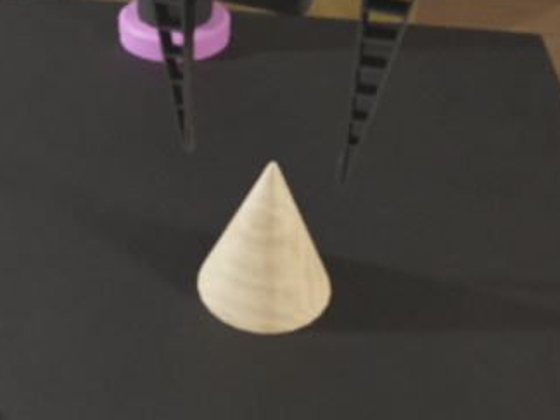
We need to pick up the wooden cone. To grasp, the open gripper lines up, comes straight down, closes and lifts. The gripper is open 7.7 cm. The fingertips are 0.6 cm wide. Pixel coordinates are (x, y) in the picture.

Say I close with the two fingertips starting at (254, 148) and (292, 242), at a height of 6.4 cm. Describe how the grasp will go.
It's held firmly, and lifts cleanly.
